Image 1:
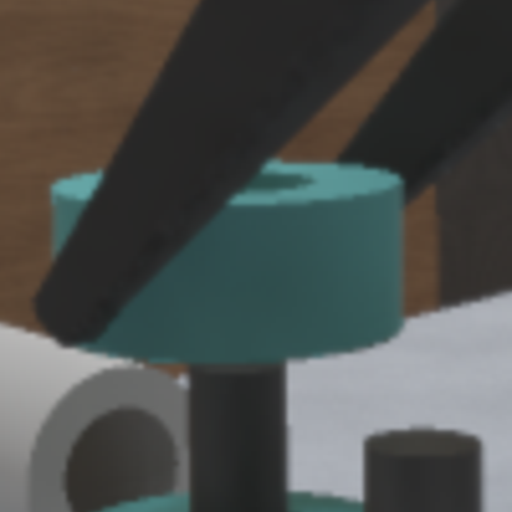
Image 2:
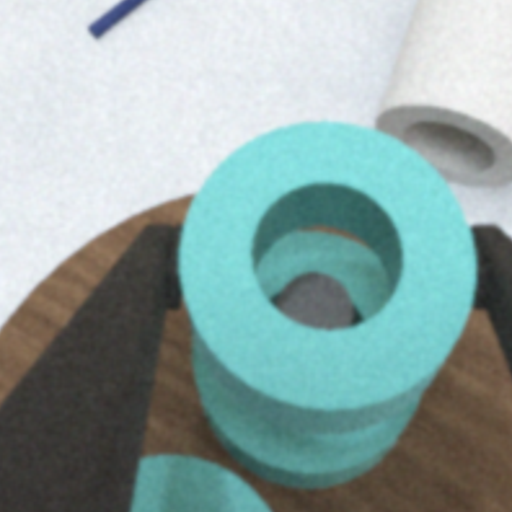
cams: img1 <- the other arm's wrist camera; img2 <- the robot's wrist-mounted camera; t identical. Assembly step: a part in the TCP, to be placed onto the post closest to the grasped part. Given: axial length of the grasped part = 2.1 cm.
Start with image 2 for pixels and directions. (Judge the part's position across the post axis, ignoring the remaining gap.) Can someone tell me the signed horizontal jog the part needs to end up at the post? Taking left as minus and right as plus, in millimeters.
-1 mm

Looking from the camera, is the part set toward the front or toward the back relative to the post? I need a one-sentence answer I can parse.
It is set toward the back.
